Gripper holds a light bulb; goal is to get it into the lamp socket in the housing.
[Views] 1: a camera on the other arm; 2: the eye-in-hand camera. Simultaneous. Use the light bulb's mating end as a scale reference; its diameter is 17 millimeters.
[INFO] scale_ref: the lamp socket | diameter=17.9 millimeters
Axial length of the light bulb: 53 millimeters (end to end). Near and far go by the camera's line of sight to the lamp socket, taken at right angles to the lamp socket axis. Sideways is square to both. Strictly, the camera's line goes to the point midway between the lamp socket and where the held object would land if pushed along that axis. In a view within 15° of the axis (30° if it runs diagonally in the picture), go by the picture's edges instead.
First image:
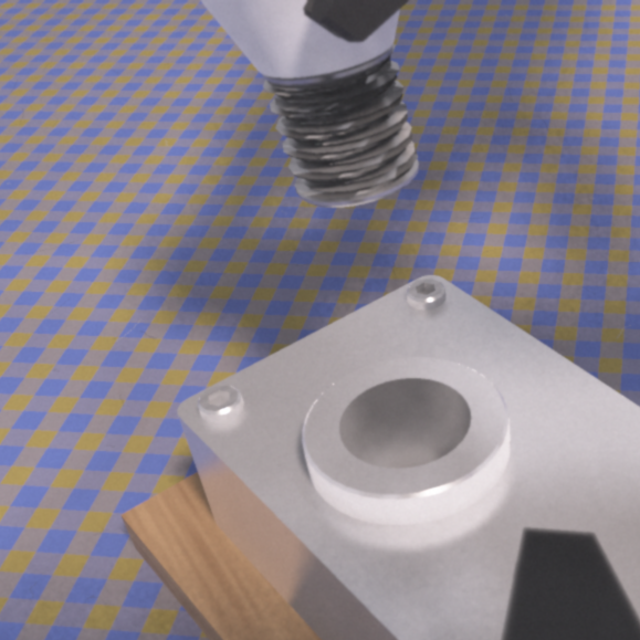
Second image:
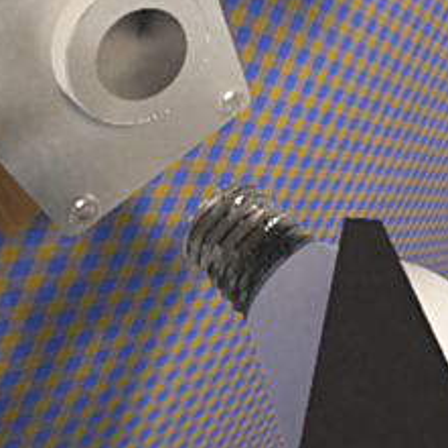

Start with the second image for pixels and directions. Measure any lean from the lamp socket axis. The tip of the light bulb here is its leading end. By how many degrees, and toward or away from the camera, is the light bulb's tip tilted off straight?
9 degrees, toward the camera.

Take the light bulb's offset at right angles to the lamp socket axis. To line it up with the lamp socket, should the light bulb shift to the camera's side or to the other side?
the camera's side

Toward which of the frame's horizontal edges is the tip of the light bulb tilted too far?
Toward the top edge

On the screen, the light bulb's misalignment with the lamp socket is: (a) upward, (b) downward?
(b) downward
